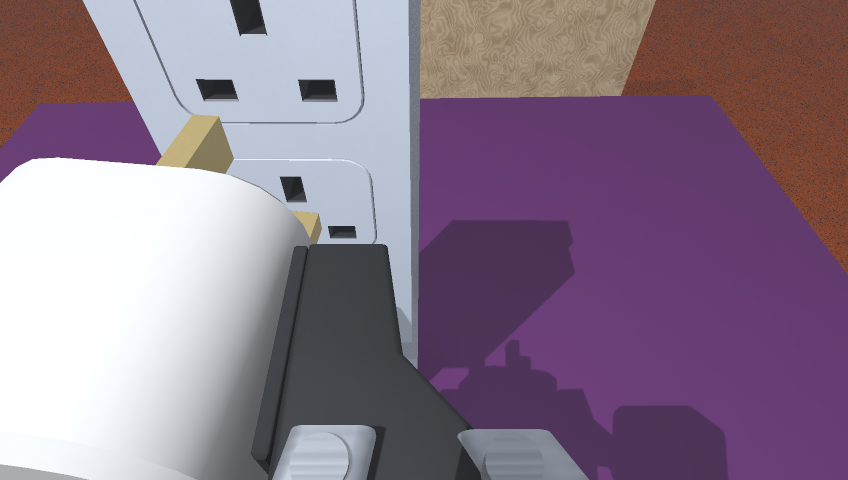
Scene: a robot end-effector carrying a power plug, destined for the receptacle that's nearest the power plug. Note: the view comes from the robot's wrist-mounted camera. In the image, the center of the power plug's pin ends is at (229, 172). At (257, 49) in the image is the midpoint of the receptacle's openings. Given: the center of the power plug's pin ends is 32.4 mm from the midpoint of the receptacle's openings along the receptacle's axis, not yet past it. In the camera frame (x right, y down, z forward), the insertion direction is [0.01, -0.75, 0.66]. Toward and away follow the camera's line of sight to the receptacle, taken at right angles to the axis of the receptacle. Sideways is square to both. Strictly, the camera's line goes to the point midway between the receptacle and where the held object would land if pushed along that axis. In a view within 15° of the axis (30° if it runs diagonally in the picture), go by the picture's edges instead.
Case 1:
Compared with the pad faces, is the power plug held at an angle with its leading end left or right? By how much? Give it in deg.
7° right
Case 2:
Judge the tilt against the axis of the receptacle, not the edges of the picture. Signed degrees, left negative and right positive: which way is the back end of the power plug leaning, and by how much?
-6°
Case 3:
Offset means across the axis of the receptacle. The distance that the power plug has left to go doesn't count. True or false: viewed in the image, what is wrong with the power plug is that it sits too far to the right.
True
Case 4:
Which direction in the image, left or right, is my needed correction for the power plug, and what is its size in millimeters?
Left, 3.6 mm
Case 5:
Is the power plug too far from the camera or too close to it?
Too far from the camera, by 2.9 mm.
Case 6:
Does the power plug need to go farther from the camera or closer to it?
Closer to the camera, by 2.9 mm.
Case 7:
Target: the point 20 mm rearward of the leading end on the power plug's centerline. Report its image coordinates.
(175, 267)
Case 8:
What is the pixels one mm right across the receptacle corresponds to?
5.4
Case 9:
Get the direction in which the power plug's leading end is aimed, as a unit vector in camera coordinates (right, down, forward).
[0.12, -0.74, 0.66]
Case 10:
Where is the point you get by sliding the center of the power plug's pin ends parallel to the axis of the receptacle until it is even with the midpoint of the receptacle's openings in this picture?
(269, 69)
